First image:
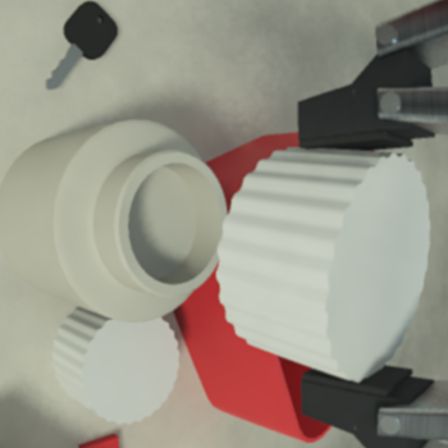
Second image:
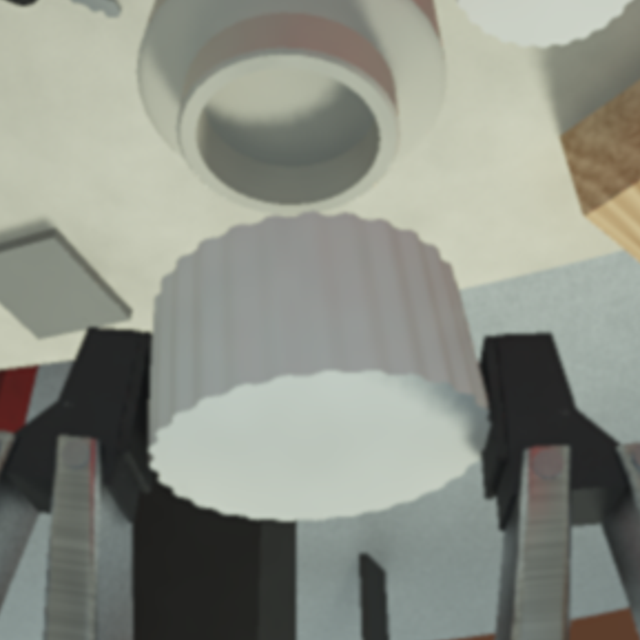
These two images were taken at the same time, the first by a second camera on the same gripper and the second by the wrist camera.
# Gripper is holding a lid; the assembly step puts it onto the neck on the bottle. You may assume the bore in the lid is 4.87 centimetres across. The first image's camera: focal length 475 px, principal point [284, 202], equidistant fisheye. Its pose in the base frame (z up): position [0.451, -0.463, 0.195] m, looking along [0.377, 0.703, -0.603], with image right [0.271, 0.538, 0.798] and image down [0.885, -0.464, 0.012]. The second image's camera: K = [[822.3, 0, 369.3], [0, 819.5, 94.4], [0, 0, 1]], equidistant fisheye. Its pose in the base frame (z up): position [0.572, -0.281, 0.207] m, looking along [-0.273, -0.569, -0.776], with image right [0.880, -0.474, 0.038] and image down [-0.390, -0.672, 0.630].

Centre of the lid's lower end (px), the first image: [289, 249]
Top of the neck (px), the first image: [178, 224]
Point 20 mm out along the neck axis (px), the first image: [222, 227]
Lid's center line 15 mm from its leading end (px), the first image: [339, 259]
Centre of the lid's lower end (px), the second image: [307, 314]
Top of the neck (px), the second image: [287, 141]
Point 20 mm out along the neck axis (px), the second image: [284, 210]
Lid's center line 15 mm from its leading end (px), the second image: [314, 386]
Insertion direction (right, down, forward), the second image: [-0.04, -0.63, 0.78]
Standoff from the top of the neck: 45 mm
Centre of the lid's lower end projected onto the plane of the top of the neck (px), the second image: [310, 141]
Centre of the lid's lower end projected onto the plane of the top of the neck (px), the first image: [177, 238]
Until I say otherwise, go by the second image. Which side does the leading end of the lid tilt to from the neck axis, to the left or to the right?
Left
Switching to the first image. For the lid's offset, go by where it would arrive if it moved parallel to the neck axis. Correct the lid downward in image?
No
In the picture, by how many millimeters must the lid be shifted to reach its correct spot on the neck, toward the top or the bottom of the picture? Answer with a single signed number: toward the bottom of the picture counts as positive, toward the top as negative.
-5 mm
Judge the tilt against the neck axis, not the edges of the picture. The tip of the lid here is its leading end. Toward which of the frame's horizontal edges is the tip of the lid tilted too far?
Toward the top edge
